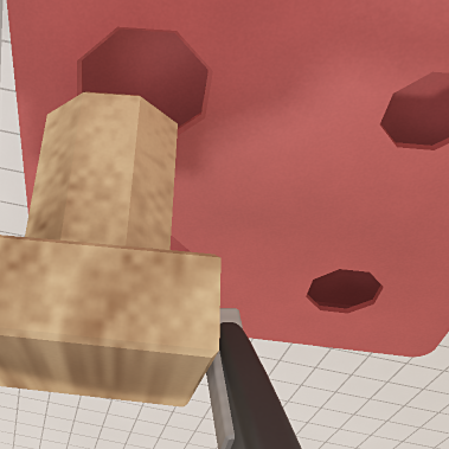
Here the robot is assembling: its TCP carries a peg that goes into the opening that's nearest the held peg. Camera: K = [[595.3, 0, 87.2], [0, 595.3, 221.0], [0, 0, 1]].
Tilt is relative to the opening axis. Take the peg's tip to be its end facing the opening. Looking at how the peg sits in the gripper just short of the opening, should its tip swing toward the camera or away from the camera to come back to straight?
Its tip should swing 17° away from the camera.

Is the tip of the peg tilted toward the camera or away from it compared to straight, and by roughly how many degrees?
Toward the camera, 17°

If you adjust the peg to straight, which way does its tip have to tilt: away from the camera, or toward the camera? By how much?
Away from the camera, 17 degrees

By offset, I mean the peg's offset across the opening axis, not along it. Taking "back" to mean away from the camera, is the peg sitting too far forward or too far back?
too far back

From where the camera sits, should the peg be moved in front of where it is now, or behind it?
in front

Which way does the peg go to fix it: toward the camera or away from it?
Toward the camera, 5 mm.

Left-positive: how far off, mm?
6 mm
